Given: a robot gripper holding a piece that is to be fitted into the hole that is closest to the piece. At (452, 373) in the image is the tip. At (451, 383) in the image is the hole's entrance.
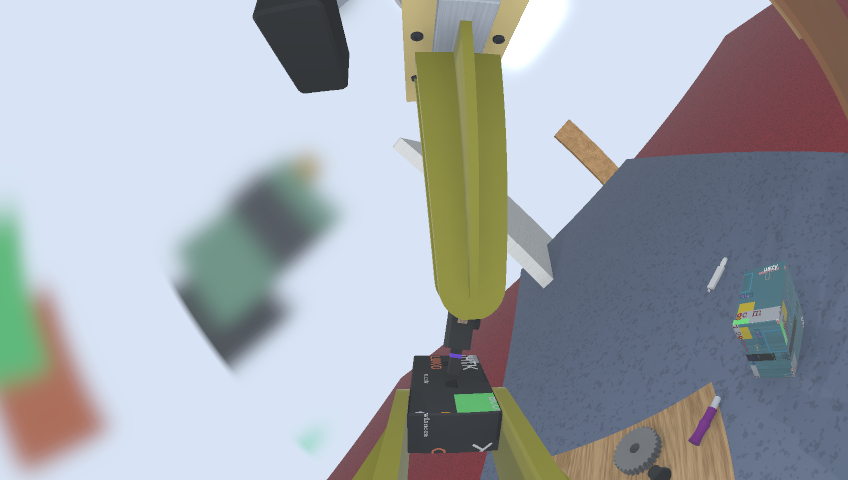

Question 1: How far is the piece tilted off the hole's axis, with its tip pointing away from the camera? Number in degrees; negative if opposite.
-18

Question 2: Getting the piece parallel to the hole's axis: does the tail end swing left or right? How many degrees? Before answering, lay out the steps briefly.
Tip at (452, 373)
20 mm back along its center line: (459, 322)
If it were straight, that would be at (453, 323)
The difference has a component of 6.2 px right
At about 2.7 px/mm, that's 6.2 / 2.7 = 2.3 mm
Its tail end leans asin(2.3 / 20) = 7° that way, so its tip points left
=> Left, 7°

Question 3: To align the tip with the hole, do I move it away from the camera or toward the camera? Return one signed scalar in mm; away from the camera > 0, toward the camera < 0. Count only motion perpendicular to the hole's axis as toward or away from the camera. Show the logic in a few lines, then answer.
Tip at (452, 373), hole at (451, 383)
Gap along the axis ≈ 2.6 mm
Pushed straight in, it lands at (452, 379)
Its miss has a component of 3.2 px away from the camera
Scale that way ≈ 1.13 px/mm
Offset = 3.2 / 1.13 = 2.8 mm
=> -2.8

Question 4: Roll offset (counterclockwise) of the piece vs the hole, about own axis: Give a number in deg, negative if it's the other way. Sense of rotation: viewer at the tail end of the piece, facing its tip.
+2

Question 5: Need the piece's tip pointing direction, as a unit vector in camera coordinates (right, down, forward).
[-0.15, 0.94, -0.30]

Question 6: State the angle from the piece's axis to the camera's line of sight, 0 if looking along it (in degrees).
84°

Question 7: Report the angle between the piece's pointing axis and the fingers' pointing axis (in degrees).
21°
